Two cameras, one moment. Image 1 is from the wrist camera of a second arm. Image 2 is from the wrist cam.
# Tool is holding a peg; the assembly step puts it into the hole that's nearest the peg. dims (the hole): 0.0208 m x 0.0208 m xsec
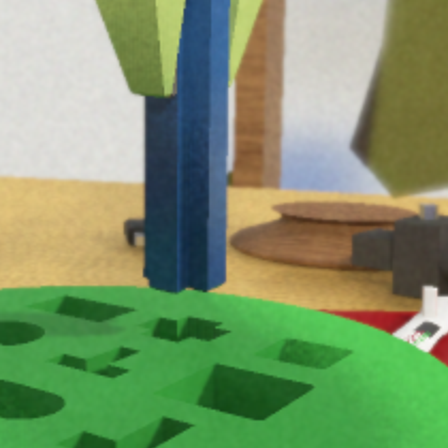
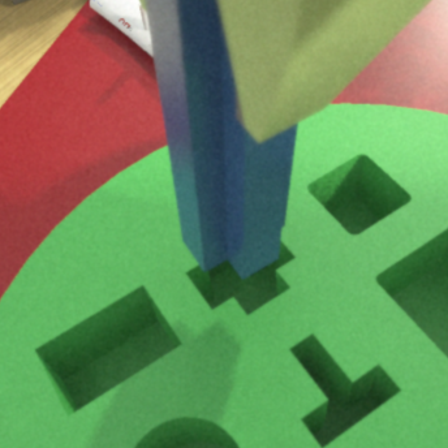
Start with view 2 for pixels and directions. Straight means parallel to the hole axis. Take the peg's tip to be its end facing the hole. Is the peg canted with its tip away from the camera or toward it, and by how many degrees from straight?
Tip away from the camera, 3°

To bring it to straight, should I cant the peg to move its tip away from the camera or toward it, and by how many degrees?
Tip toward the camera, 3°

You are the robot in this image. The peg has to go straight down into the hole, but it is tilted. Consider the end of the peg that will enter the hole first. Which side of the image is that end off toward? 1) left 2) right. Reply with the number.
1
